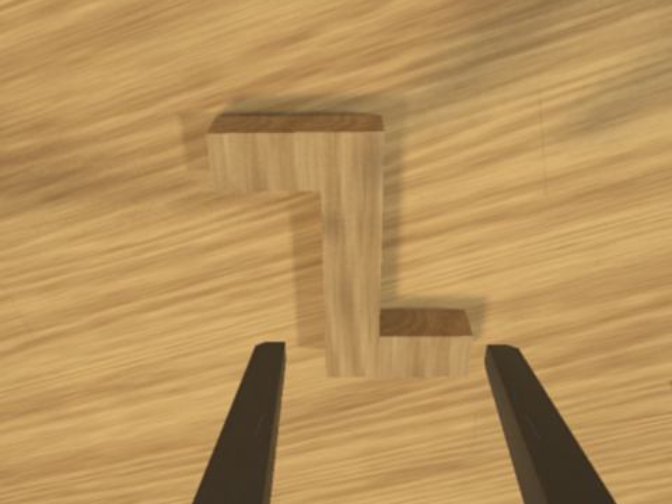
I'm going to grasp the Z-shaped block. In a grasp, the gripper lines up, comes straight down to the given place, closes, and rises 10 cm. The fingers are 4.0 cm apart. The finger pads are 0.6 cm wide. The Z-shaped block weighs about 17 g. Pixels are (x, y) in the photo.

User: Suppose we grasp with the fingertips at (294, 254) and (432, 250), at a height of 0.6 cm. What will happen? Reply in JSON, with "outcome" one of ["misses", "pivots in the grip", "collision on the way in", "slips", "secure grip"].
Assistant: {"outcome": "secure grip"}
